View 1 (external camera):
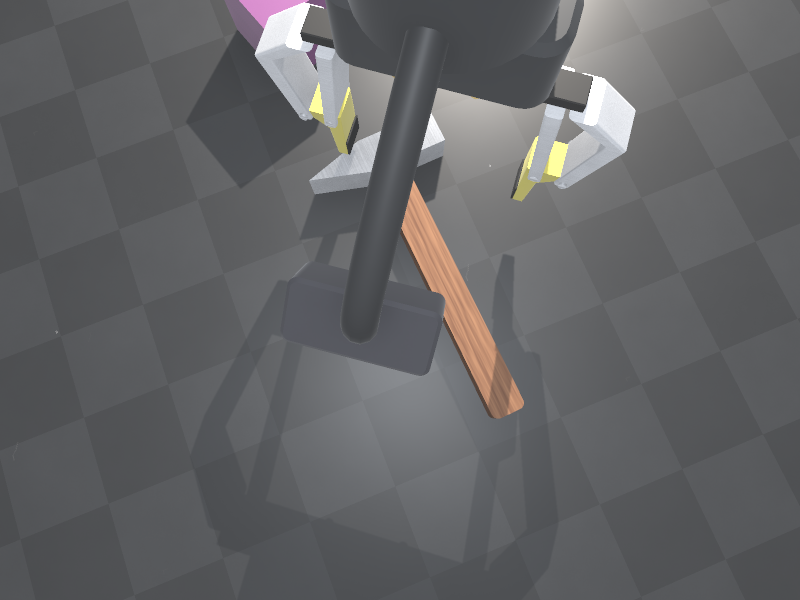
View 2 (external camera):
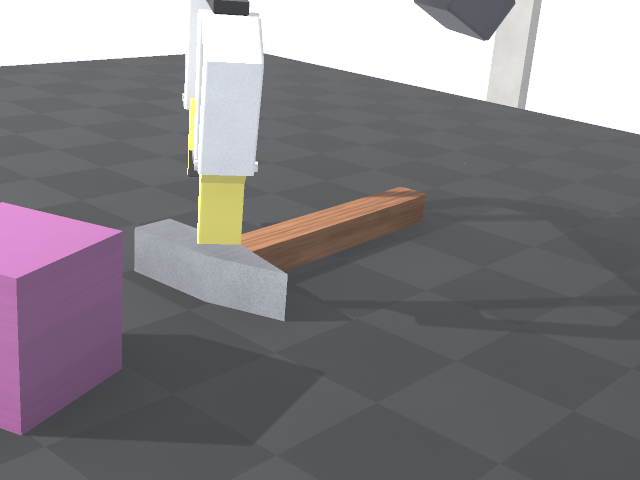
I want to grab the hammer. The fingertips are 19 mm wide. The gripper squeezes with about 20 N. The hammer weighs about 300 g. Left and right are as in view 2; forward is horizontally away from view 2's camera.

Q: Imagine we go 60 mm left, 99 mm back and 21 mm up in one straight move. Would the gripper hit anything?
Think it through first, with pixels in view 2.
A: Path of the gripper's tip: [211, 204] to [28, 218]
Height above the table: 31 mm to 51 mm
After 66 mm, a finger hits the cube at [91, 223].
Answer: Yes.
